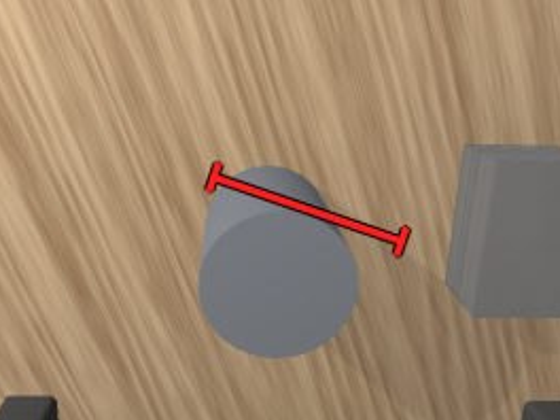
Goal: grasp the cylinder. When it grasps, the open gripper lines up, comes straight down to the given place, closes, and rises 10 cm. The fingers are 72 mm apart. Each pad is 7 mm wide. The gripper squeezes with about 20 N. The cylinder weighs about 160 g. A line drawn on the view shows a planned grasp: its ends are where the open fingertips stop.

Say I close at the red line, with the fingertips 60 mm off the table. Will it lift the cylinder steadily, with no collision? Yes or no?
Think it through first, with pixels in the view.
Open fingertips: (213, 177) and (401, 241)
Way in: clear.
The fingers overlap it by 8 mm from their tips.
They meet a corner or a slope.
That's too steep for friction to hold.
Answer: No
